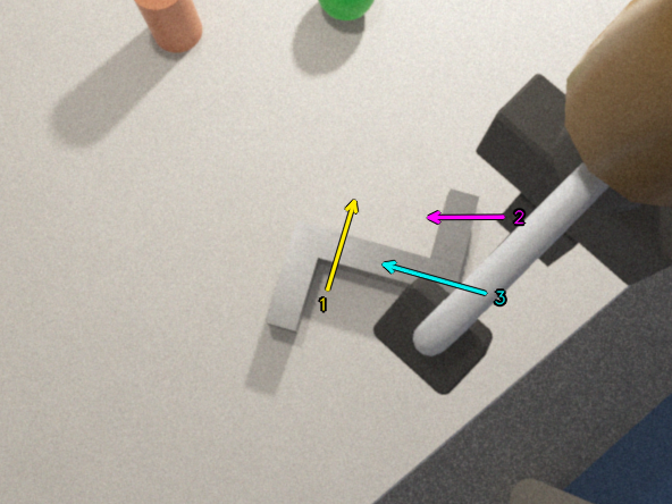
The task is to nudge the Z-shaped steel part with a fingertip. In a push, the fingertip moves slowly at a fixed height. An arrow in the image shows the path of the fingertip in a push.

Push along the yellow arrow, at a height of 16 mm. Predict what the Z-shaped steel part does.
It slides, and turns clockwise by about 40° (seen from above).
